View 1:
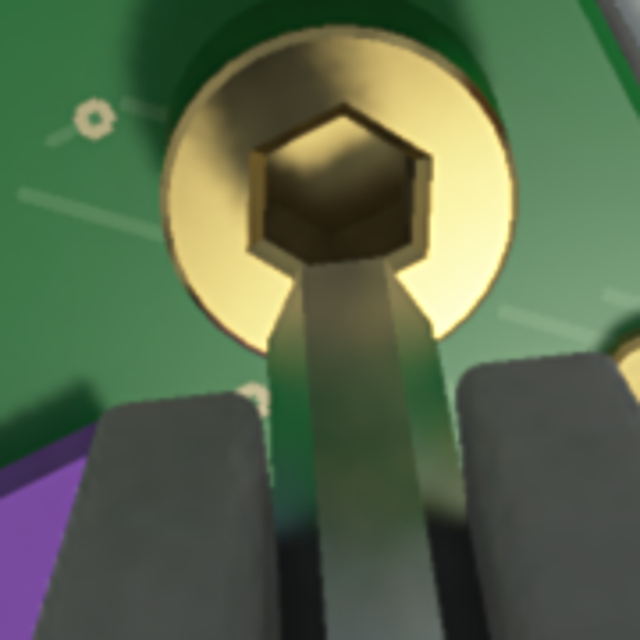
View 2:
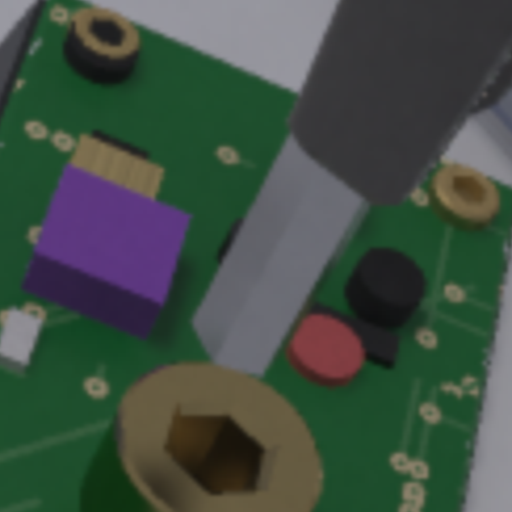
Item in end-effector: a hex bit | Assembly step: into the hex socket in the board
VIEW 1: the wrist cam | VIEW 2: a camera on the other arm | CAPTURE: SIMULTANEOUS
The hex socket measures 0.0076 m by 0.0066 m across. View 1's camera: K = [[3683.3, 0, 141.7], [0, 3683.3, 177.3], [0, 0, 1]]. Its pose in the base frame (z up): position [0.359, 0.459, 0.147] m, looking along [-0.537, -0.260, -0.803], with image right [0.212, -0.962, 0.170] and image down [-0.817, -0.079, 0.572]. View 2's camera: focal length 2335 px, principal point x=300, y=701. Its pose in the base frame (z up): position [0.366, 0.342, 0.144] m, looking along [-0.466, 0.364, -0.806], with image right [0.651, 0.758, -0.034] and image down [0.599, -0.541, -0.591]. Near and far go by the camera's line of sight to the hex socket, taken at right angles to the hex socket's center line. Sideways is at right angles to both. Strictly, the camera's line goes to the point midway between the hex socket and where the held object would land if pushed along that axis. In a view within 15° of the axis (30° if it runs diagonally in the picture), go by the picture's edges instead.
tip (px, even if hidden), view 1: x=349, y=329
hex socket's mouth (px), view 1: x=339, y=204
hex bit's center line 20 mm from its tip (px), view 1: x=367, y=490
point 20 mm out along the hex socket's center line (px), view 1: x=355, y=338
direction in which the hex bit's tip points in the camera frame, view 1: [0.02, -0.25, 0.97]
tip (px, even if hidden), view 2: x=237, y=340
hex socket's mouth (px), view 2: x=222, y=446
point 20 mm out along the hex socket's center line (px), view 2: x=325, y=268
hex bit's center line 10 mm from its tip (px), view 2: x=289, y=245
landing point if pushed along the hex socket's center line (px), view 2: x=192, y=421
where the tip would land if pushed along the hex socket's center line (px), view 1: x=342, y=266

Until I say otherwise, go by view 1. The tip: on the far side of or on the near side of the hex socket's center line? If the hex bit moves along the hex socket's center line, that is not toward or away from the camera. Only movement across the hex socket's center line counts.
far side

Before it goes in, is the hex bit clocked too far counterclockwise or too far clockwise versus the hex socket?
clockwise
